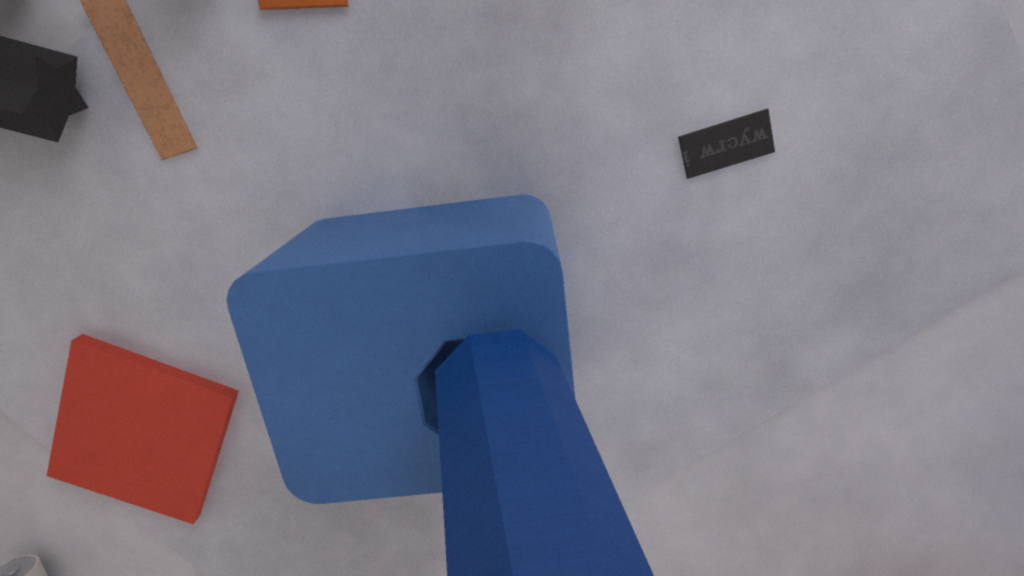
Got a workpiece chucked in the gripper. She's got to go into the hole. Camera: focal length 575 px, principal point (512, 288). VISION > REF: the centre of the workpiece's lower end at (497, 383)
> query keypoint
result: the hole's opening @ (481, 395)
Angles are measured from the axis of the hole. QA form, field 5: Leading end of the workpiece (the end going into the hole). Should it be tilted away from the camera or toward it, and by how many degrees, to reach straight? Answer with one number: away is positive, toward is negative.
2°
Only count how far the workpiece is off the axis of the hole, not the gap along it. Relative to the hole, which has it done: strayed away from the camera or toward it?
toward
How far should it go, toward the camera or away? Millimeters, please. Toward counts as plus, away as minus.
-6.7 mm
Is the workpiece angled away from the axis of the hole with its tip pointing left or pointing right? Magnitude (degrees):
10 degrees left
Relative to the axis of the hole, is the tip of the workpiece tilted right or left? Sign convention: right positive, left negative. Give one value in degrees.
-10
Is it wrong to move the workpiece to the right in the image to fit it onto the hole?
Yes
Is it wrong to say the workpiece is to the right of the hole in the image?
No
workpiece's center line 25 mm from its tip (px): (509, 434)
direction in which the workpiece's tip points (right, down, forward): [-0.15, -0.39, 0.91]
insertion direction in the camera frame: [0.01, -0.35, 0.94]
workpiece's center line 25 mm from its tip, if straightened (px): (493, 432)
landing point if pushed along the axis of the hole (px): (497, 377)
